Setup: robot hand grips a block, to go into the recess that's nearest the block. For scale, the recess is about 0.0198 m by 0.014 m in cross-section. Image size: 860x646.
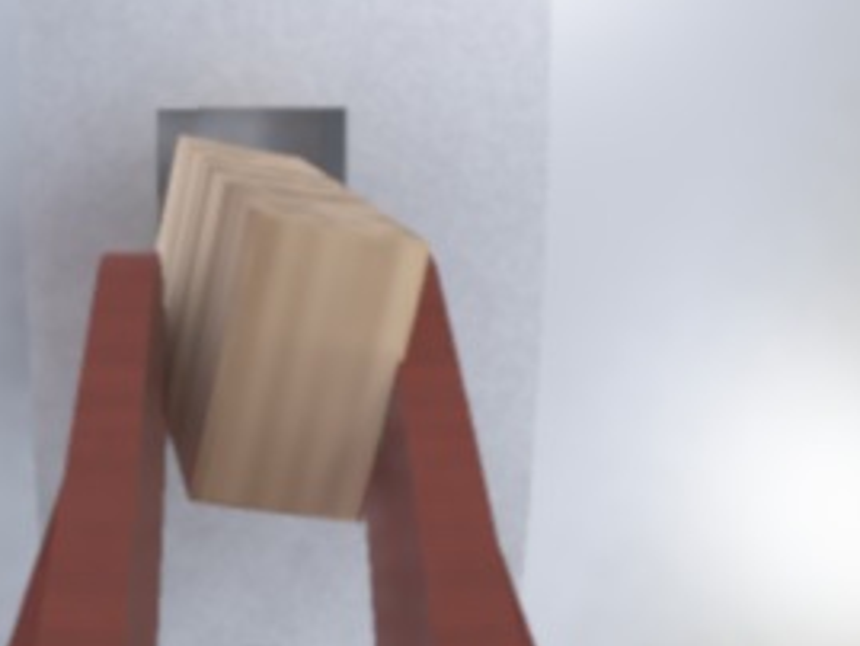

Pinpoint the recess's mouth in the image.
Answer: (252, 240)
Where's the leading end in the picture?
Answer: (218, 244)
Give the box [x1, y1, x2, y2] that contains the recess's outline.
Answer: [156, 106, 347, 370]
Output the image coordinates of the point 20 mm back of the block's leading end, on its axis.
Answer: (267, 314)
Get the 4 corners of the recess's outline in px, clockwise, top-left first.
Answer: (156, 108), (347, 106), (344, 366), (160, 370)
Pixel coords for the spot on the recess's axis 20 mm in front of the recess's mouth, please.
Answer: (280, 307)
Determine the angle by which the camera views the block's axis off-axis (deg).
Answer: 14.1 degrees
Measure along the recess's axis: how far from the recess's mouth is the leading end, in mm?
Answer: Can't tell exactly when looking along the axis: probably 0 to 9 mm. A side view would settle it.
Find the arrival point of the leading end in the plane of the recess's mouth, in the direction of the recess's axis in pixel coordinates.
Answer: (218, 241)
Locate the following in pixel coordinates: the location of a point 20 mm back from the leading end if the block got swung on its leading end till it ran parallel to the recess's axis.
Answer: (236, 313)
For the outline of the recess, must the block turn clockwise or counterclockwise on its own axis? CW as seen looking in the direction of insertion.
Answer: counterclockwise
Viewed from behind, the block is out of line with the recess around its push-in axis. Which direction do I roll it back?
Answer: Counterclockwise
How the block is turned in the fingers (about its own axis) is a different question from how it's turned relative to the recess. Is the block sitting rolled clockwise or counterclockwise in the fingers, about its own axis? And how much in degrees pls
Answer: clockwise, 12.2 degrees
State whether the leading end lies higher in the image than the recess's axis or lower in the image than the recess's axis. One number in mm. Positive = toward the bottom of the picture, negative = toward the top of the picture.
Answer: 0.0
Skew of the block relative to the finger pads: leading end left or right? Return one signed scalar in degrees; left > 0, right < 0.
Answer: 8.8
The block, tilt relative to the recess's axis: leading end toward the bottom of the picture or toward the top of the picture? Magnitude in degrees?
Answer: up, 0.3 degrees
